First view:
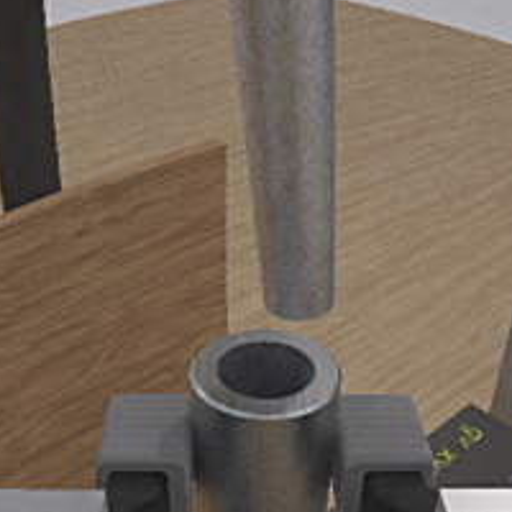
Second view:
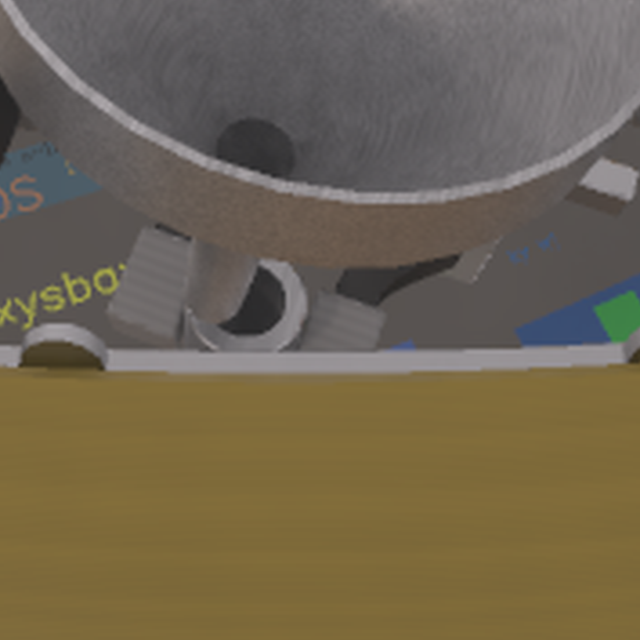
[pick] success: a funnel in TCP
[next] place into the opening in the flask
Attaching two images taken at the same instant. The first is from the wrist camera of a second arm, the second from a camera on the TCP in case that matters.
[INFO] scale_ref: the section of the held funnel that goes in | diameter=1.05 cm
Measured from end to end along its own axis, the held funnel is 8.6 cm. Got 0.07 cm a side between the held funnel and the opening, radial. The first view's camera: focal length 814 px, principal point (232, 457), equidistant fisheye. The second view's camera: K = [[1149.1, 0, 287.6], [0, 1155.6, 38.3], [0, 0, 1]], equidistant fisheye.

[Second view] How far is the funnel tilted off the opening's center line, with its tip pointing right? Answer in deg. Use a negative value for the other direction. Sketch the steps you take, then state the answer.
Tip at (212, 295)
50 mm back along its center line: (269, 106)
If it were straight, that would be at (224, 102)
The difference has a component of 45.6 px right
At about 9.78 px/mm, that's 45.6 / 9.78 = 4.7 mm
Its rear end leans asin(4.7 / 50) = 5° that way, so its tip points left
=> -5
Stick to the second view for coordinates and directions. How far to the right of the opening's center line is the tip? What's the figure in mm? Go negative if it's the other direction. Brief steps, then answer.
Tip at (212, 295), opening at (246, 299)
Gap along the axis ≈ 7.0 mm
Pushed straight in, it lands at (211, 314)
Its miss has a component of 33.2 px left
Scale that way ≈ 6.87 px/mm
Offset = 33.2 / 6.87 = 4.8 mm
=> -4.8
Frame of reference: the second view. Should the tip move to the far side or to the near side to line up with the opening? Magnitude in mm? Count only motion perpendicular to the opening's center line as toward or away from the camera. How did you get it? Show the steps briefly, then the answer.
The second view: tip at (212, 295), opening at (246, 299)
The first view: tip at (299, 300), opening at (265, 368)
Let g be the gap along the axis, d the offset away from the second view's camera, and s the offset to the right in the second view
s ≈ -4.8 mm
In the second view it looks 0.0 mm out along the axis: 0.39 g + 0.92 d + 0.03 s = 0.0
In the first view it looks 8.2 mm out along the axis: 0.81 g - 0.55 d - 0.19 s = 8.2
Solving: g = 7.1 mm, d = -2.8 mm
=> far side, 2.8 mm
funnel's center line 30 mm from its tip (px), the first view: (284, 52)
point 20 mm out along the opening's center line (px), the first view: (270, 215)
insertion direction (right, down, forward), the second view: [-0.08, 0.58, 0.81]
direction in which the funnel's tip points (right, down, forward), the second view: [-0.17, 0.57, 0.80]
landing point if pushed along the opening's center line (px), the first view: (296, 349)
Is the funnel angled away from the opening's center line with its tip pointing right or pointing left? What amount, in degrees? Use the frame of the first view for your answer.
right, 5°
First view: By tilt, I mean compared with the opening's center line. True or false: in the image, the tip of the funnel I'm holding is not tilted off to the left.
True
